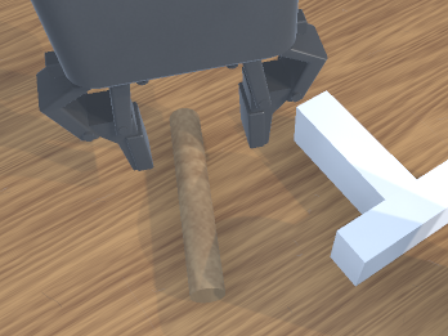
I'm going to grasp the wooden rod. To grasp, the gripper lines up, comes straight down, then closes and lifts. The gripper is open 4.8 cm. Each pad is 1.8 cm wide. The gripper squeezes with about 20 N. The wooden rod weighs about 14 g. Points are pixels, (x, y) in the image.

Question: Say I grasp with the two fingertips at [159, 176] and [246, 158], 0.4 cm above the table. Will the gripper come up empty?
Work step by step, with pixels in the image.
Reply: Way in: clear.
The fingers overlap it by 1.3 cm from their tips.
Width at the pads: 1.8 cm
Once gripped, the pads press on it head-on.
Weight: about 14 g
Center of mass: [195, 199], 2.3 cm horizontally from the middle of where it's gripped
The pads can hold that.
Answer: No
